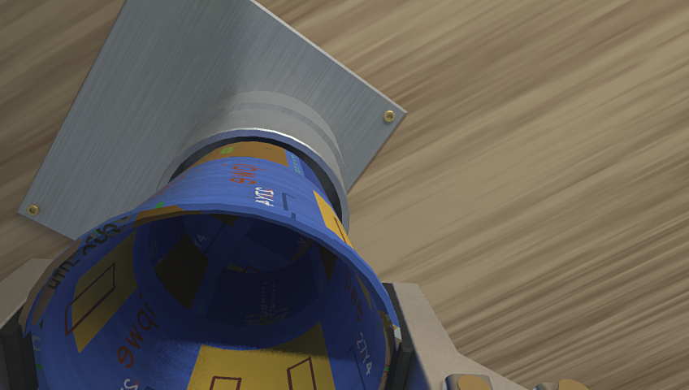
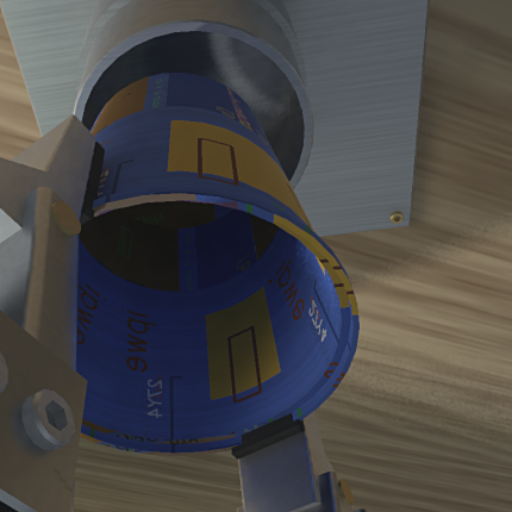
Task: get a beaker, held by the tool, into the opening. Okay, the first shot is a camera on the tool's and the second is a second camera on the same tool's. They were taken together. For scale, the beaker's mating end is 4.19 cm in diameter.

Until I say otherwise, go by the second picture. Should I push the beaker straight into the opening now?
Yes. It's lined up and straight, so push it straight in.
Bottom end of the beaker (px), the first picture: (253, 211)
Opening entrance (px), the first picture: (253, 223)
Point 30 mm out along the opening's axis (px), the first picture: (242, 278)
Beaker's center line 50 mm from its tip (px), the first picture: (230, 321)
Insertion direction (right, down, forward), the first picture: [-0.10, -0.37, 0.92]
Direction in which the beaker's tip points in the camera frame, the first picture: [-0.10, -0.38, 0.92]
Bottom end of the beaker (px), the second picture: (176, 157)
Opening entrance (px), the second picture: (192, 143)
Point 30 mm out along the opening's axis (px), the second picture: (194, 214)
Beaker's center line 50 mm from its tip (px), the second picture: (176, 294)
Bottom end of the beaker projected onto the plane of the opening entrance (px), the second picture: (176, 153)
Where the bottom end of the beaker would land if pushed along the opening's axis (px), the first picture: (254, 208)
